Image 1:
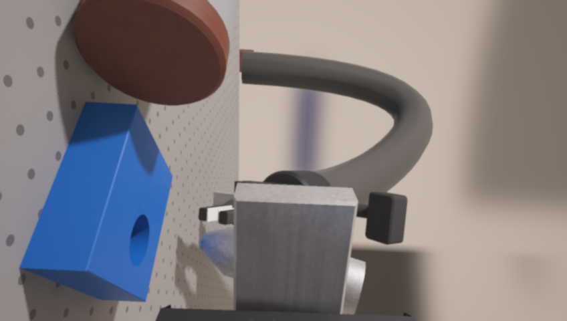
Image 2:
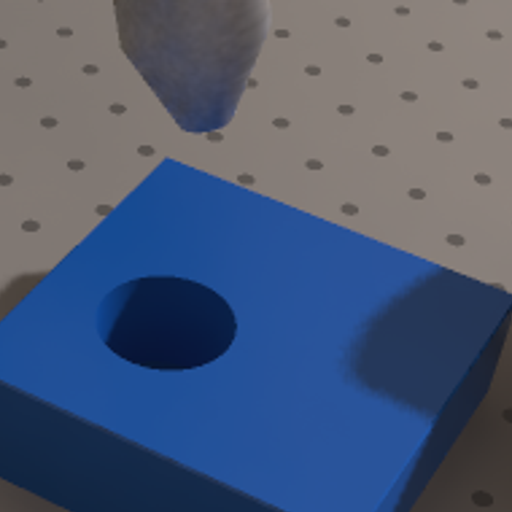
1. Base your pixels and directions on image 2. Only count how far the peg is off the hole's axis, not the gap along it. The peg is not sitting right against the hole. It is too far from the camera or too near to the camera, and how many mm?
Too far from the camera, by 9 mm.
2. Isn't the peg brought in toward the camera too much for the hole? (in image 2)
No
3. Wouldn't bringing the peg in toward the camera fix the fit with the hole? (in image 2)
Yes
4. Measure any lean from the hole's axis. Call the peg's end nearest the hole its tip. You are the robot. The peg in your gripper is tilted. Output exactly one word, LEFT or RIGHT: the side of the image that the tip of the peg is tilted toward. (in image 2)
RIGHT
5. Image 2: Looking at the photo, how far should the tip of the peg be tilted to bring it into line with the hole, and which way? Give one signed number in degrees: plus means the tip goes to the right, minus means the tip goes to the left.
-13°
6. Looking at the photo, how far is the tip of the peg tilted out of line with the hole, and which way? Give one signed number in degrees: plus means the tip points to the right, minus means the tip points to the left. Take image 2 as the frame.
13°
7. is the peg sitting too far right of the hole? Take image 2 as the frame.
yes
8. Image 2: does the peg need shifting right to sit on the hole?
no
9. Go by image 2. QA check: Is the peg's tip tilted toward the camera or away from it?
The tip is tilted 10° toward the camera.
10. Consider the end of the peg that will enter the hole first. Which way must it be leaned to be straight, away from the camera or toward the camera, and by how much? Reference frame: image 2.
Away from the camera, 10°
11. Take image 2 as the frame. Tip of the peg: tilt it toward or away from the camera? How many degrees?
Away, 10°
